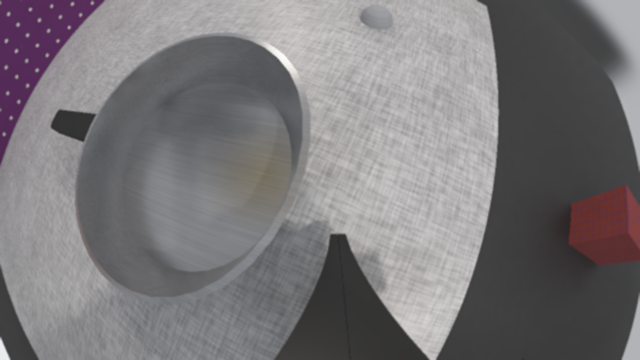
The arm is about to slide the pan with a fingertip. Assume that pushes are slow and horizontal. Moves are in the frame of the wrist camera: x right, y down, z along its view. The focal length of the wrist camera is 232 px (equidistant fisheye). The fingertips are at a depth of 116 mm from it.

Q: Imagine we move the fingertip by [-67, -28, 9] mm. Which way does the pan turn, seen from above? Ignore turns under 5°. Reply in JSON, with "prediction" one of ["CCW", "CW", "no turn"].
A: {"prediction": "no turn"}

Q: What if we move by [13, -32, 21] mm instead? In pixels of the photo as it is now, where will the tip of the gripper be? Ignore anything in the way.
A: [356, 174]
